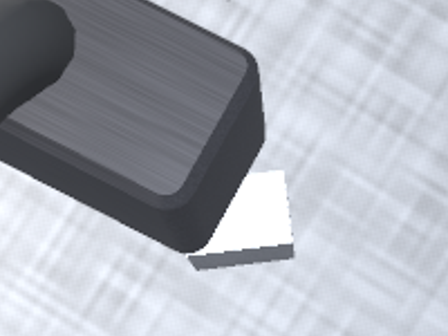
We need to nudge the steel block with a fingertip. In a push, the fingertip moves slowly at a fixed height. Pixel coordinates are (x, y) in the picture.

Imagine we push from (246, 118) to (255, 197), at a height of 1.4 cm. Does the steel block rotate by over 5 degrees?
Yes.
